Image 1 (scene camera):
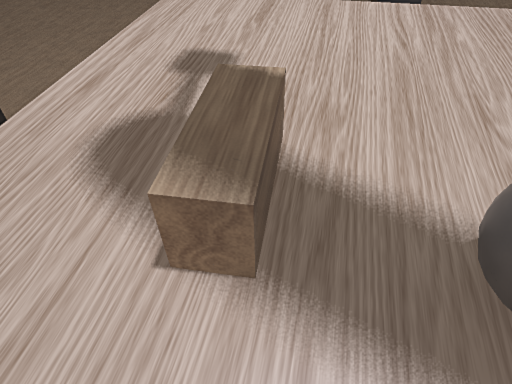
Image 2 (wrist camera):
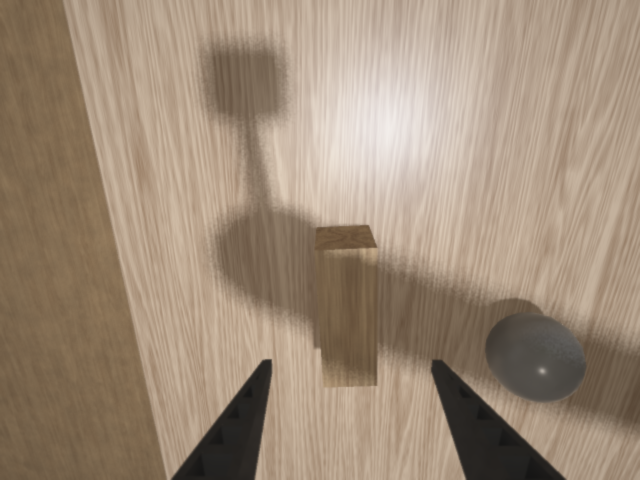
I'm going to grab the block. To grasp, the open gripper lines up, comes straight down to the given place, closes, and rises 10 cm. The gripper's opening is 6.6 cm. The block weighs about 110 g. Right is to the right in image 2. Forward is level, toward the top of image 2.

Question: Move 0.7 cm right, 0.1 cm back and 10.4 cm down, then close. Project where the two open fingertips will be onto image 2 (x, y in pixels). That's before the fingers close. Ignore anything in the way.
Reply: (303, 264) and (398, 263)

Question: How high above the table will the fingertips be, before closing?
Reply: 1.6 cm

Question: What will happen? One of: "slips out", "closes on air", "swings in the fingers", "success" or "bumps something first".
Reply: success
